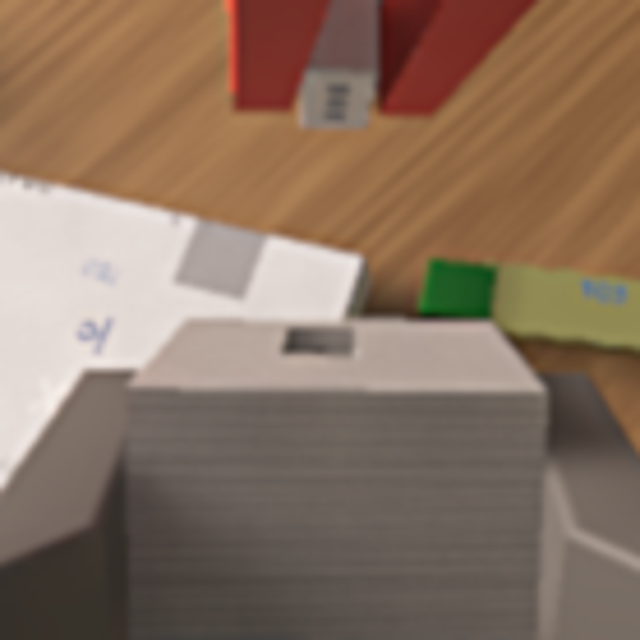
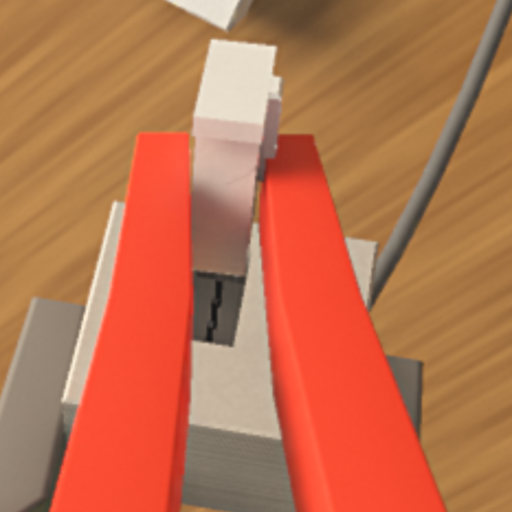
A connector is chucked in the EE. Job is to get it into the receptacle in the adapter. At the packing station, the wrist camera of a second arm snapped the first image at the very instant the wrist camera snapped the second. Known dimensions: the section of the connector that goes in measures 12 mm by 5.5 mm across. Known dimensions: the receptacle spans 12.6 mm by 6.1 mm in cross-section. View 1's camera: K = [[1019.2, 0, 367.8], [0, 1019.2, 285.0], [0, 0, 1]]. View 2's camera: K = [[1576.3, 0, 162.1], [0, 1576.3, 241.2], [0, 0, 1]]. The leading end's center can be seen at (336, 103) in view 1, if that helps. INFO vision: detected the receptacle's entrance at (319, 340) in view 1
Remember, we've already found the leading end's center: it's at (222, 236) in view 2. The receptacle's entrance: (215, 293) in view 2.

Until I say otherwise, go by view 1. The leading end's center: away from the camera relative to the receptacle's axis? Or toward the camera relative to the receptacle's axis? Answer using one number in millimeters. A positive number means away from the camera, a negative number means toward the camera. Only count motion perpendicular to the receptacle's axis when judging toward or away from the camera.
-6.2
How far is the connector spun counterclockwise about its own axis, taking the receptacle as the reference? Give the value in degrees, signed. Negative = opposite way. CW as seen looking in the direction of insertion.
3
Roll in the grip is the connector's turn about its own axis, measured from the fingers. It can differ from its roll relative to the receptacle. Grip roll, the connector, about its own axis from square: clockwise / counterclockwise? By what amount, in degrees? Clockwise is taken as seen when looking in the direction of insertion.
8° clockwise
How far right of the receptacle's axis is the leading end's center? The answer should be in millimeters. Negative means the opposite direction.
1.1
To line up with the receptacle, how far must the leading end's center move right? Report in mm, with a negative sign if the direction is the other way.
-1.1
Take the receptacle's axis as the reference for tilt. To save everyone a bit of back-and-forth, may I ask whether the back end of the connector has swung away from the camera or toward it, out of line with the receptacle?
Away
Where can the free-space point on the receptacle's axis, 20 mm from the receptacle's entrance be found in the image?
(322, 105)
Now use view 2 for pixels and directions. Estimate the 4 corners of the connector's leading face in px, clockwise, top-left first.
(200, 197), (256, 204), (244, 278), (185, 271)
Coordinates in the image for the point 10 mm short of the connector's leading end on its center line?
(230, 149)
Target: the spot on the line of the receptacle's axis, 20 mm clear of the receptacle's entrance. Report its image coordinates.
(220, 183)
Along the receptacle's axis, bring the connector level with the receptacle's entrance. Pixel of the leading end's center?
(216, 343)
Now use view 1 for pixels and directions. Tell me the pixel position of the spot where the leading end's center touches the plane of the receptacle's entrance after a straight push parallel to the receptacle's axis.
(333, 355)
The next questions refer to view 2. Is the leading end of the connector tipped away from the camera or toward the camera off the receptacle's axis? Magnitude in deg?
19° toward
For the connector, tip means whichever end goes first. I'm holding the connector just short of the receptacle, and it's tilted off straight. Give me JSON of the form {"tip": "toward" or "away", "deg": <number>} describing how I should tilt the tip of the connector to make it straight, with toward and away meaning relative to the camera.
{"tip": "away", "deg": 19}
